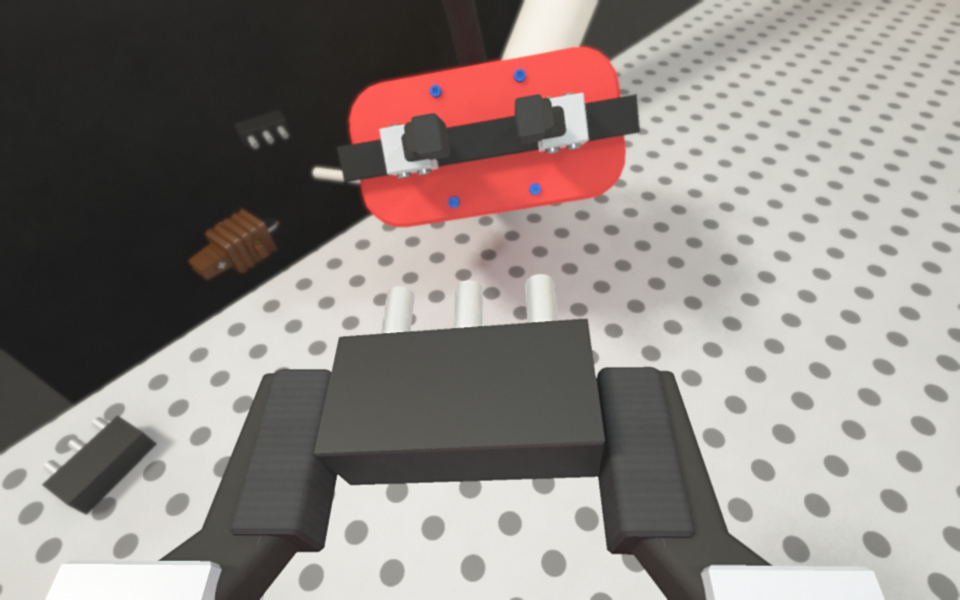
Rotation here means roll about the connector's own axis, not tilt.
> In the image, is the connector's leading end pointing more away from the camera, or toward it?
away
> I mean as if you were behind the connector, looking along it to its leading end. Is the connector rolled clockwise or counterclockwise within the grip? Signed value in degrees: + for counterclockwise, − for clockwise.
7
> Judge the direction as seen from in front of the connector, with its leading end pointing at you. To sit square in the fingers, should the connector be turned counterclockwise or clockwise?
counterclockwise
